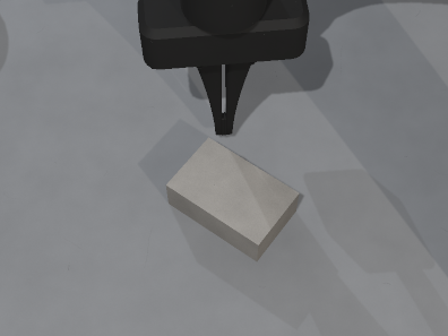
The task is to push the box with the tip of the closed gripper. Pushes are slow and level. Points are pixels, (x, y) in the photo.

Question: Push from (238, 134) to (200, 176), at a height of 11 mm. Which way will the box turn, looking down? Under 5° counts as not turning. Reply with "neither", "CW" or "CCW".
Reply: CCW
